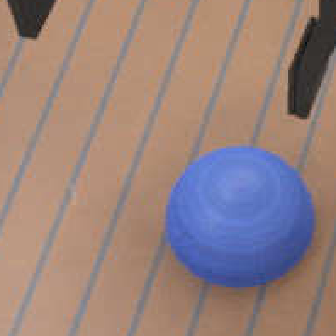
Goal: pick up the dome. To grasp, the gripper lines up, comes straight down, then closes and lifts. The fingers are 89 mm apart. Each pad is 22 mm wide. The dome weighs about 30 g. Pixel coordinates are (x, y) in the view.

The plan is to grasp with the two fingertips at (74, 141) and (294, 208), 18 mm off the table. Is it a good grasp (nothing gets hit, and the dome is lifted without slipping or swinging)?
No.
